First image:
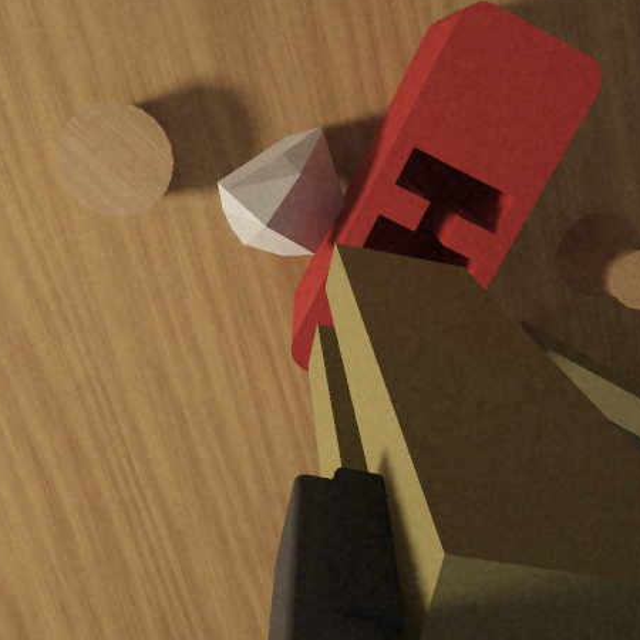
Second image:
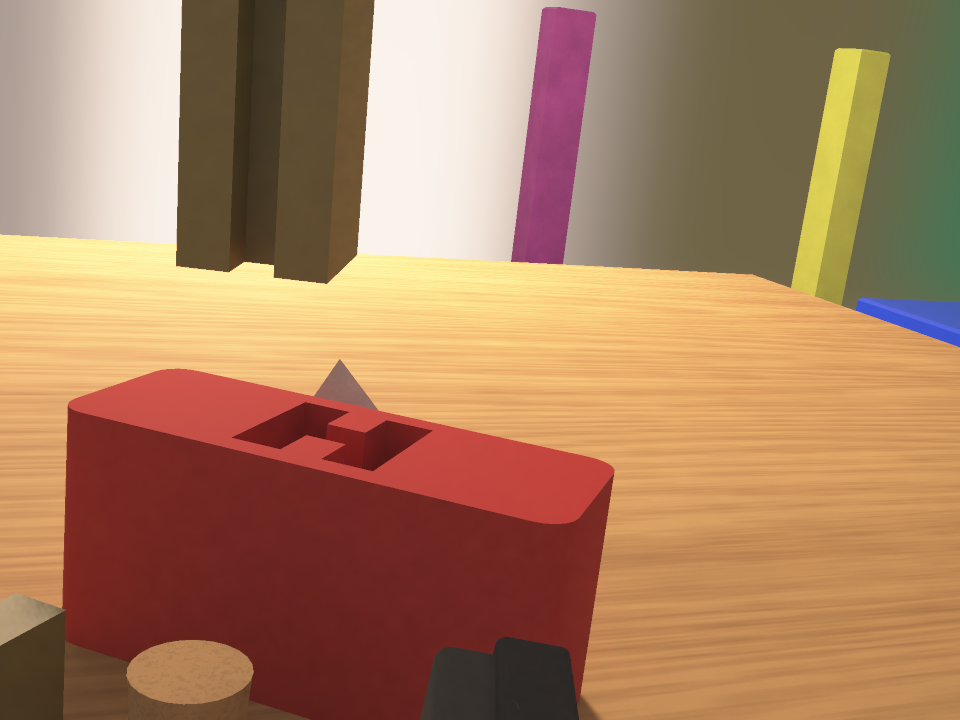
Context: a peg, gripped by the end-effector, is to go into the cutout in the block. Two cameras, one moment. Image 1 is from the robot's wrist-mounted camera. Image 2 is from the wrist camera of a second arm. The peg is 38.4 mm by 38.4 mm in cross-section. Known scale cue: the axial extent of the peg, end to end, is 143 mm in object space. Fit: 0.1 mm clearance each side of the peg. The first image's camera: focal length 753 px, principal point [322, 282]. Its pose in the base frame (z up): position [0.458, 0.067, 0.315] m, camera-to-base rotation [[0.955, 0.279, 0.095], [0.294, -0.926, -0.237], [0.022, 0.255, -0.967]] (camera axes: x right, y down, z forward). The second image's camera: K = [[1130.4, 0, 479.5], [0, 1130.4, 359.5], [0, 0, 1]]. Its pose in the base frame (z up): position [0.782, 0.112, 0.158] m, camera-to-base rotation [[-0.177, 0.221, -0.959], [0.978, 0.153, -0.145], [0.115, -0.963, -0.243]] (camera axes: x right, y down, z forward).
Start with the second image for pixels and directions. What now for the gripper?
Swing the peg's rear end 2° to the far side, pivoting on its tip. Turn it 15° clockwise, as seen from its rear end. Move the peg 20.2 mm right and 21.5 mm to the near side. Then push it straight in.

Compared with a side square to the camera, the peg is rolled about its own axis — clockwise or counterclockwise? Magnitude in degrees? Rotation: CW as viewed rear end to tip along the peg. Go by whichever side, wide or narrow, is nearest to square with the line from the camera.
15° clockwise
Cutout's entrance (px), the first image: [437, 224]
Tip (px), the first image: [385, 317]
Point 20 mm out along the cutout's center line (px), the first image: [448, 235]
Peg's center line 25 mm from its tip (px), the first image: [398, 347]
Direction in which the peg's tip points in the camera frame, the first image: [-0.06, -0.27, 0.96]
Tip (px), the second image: [271, 260]
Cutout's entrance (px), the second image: [336, 433]
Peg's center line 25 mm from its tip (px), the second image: [276, 165]
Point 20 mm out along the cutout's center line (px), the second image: [342, 359]
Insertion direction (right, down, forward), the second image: [-0.11, 0.96, 0.24]
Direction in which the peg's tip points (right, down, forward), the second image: [-0.10, 0.95, 0.28]
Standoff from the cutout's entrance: 39.8 mm
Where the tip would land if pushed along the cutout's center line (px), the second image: [261, 403]
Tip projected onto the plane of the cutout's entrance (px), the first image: [373, 282]

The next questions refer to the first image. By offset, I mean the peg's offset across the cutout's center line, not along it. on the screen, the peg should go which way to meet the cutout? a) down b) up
b

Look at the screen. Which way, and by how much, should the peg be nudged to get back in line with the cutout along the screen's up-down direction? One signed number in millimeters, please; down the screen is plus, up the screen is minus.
-20.4 mm
